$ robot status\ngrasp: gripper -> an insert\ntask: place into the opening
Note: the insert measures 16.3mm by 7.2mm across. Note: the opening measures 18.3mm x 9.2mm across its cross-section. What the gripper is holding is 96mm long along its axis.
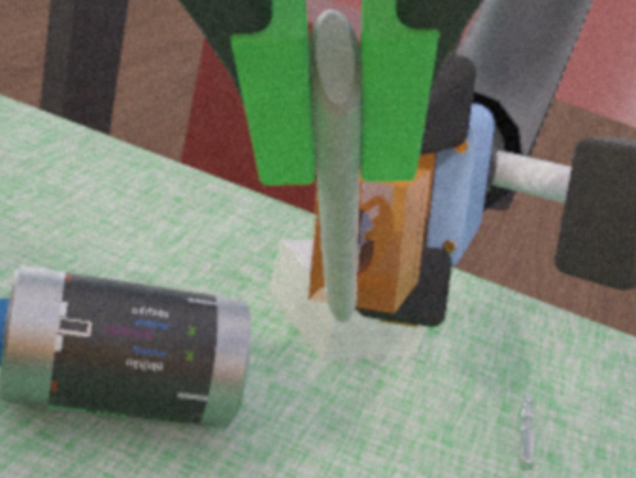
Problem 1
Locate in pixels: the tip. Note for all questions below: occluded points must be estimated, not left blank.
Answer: (340, 290)
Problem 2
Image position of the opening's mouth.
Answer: (356, 245)
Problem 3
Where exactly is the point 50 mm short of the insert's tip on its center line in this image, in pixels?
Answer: (338, 201)
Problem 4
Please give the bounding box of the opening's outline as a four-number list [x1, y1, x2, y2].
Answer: [338, 209, 374, 280]
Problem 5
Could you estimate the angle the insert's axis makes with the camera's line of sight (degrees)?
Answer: 19 deg
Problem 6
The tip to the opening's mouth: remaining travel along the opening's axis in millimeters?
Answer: 19.9 mm
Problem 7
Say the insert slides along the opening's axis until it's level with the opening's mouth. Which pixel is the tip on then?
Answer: (359, 272)
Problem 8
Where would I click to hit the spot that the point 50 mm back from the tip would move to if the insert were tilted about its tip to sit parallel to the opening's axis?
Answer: (274, 352)
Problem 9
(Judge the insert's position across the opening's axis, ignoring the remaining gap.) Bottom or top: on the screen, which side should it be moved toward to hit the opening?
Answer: top
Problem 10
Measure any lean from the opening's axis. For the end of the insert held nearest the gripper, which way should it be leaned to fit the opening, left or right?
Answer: left
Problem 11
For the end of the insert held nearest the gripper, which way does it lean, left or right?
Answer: right
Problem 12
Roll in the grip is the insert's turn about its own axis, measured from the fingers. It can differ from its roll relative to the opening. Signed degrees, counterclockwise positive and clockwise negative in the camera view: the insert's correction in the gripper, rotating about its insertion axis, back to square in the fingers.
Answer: -4°
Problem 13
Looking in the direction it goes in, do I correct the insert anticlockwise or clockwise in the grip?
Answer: clockwise
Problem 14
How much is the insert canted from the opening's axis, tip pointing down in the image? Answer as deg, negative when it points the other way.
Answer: 32
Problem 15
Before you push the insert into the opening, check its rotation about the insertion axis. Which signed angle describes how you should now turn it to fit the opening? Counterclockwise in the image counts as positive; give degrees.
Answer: -14°
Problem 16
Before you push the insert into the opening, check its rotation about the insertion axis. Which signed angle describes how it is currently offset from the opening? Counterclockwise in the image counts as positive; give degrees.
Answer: +14°
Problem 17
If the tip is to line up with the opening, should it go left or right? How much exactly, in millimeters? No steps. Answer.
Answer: left, 1.0 mm
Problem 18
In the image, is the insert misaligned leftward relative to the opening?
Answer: No
